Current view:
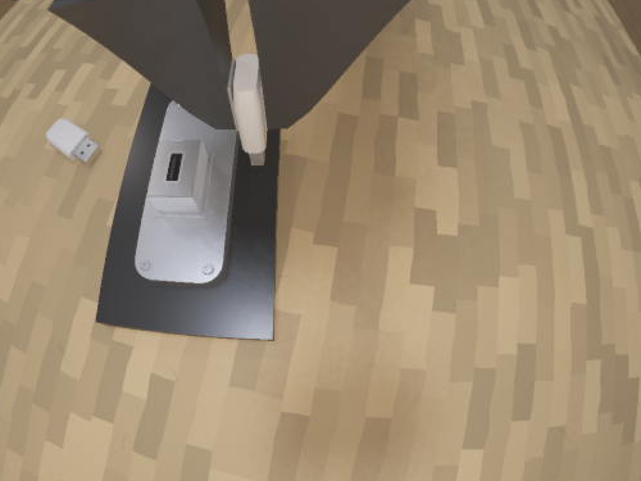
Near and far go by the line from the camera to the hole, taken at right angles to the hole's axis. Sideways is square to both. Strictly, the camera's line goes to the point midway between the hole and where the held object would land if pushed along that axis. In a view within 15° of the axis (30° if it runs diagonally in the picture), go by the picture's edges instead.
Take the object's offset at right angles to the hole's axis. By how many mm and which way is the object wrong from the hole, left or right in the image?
31.4 mm right

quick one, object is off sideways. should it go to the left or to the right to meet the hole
to the left

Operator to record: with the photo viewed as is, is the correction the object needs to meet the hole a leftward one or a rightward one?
Leftward
